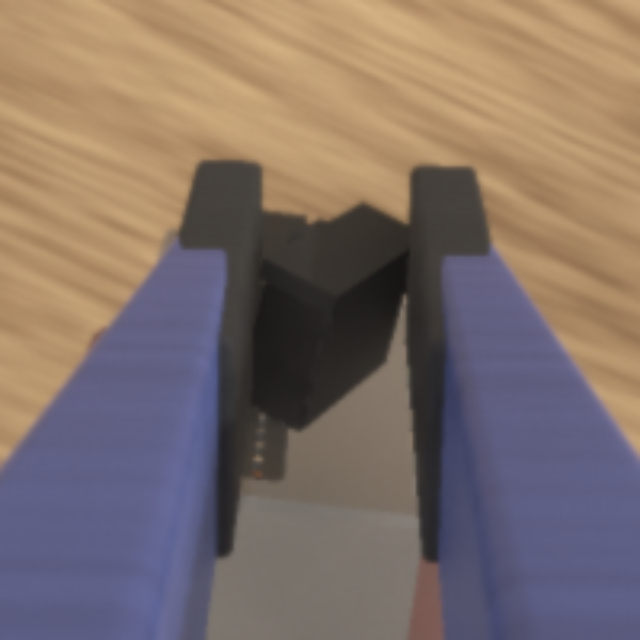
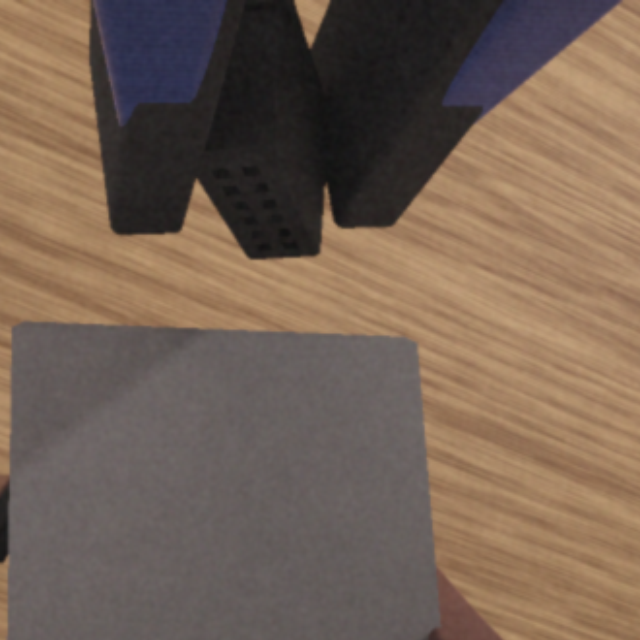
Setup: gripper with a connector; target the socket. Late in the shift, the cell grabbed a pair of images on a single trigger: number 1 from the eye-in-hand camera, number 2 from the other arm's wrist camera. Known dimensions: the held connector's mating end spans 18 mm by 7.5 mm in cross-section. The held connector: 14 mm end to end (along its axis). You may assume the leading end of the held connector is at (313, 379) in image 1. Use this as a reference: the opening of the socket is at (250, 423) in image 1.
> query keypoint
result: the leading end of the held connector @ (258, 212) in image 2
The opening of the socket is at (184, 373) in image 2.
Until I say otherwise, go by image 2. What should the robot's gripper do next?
Swing the connector's tail end 7.0° to the left, pivoting on its leading end. Turn it 29.1° anticlockwise, as seen from its tail end. Move the connector 7.2 mm to the left and 8.5 mm away from the viewer. Then push it straight in.
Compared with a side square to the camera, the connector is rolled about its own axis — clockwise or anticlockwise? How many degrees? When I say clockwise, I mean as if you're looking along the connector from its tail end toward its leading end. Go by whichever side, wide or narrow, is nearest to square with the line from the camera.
clockwise, 18.9°
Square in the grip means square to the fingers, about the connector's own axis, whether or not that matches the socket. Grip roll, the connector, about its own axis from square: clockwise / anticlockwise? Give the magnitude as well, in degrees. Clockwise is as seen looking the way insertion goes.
clockwise, 29.2°
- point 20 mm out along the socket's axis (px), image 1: (273, 248)
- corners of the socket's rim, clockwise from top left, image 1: (220, 370), (292, 379), (284, 482), (203, 472)
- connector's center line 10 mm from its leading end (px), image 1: (339, 287)
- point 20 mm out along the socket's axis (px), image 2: (178, 178)
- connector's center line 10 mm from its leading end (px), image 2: (267, 110)
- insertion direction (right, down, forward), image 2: [0.05, 0.98, -0.19]
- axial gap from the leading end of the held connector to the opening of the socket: 11.7 mm
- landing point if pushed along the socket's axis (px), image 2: (264, 340)
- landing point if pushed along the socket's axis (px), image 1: (298, 486)
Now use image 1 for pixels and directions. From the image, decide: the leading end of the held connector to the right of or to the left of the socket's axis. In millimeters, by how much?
right, 5.8 mm
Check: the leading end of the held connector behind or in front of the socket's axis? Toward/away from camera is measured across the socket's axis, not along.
in front
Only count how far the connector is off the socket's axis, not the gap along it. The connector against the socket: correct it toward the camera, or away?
away
